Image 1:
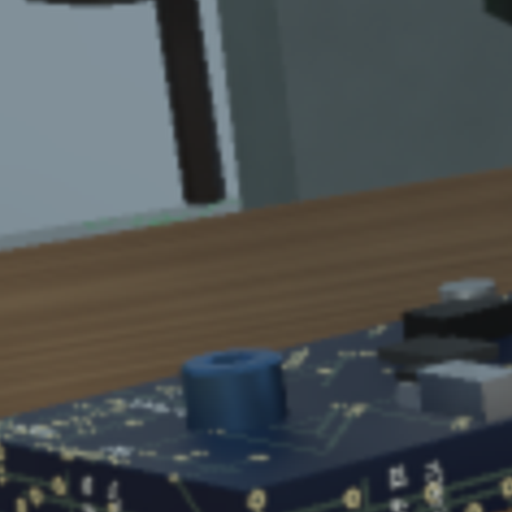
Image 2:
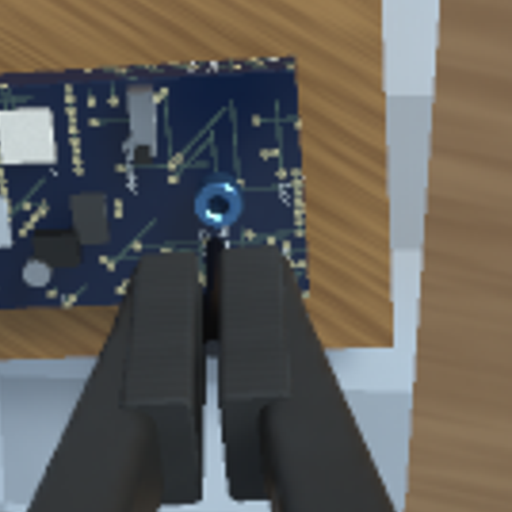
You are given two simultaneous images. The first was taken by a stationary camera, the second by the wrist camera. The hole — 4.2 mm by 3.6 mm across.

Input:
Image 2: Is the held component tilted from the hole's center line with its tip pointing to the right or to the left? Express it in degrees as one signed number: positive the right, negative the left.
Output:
-2
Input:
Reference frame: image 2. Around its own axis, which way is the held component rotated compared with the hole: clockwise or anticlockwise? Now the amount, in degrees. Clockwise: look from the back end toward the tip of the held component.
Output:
Can't tell exactly from this view: somewhere between 35° clockwise and 13° anticlockwise. A closer look or another angle would help.
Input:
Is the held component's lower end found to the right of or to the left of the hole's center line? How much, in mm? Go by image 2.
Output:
0 mm
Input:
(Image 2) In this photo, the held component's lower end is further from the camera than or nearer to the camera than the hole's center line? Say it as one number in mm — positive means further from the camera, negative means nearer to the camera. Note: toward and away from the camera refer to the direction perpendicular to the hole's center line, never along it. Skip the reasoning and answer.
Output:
1
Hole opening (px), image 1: [230, 358]
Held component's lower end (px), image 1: [205, 202]
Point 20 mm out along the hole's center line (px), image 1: [201, 124]
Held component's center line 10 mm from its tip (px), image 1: [188, 85]
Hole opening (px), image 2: [218, 206]
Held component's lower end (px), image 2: [215, 245]
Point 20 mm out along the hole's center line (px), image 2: [212, 259]
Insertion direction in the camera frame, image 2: [0.09, -0.35, 0.93]
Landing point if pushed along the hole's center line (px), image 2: [218, 210]
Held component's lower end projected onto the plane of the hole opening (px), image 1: [224, 358]
